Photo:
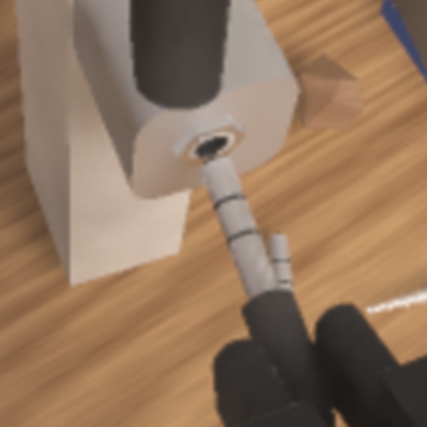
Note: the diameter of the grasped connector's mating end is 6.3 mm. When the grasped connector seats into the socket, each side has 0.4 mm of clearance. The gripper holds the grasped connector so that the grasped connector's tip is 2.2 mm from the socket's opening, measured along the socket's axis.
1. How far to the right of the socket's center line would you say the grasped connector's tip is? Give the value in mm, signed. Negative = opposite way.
-0.9
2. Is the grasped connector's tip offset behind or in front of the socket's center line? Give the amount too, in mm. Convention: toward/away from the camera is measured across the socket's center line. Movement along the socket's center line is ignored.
behind, 2.4 mm
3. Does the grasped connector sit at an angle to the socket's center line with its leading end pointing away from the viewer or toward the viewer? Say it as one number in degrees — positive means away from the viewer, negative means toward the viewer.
-1
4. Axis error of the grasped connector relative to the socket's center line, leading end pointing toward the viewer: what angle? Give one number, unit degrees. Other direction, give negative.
1
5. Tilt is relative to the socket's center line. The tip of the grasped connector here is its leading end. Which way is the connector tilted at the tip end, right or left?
Right
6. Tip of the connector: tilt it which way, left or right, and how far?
3° to the left
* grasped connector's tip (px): (213, 162)
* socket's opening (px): (211, 146)
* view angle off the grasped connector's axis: 66°
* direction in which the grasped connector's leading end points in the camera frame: [-0.26, -0.81, 0.53]
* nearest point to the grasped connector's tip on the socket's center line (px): (215, 155)
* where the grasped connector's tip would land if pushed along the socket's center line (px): (209, 153)
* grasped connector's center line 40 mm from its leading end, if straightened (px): (295, 345)
